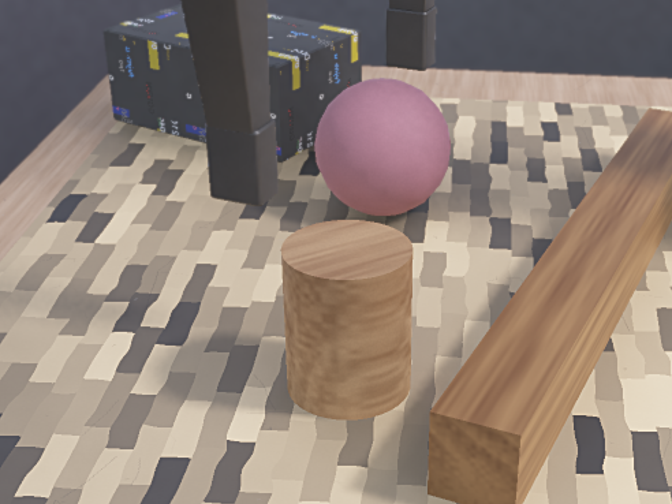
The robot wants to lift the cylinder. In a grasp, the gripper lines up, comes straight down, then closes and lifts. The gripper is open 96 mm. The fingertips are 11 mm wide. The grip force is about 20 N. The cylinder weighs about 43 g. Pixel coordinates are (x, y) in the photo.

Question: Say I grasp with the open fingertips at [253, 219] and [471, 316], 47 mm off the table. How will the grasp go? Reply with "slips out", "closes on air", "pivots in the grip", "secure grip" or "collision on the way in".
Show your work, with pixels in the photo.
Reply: Way in: clear.
The fingers overlap it by 5 mm from their tips.
Width at the pads: 41 mm
Once gripped, the pads press on it head-on.
Weight: about 43 g
Center of mass: [348, 318], 0 mm horizontally from the middle of where it's gripped
The pads can hold that.
Answer: secure grip
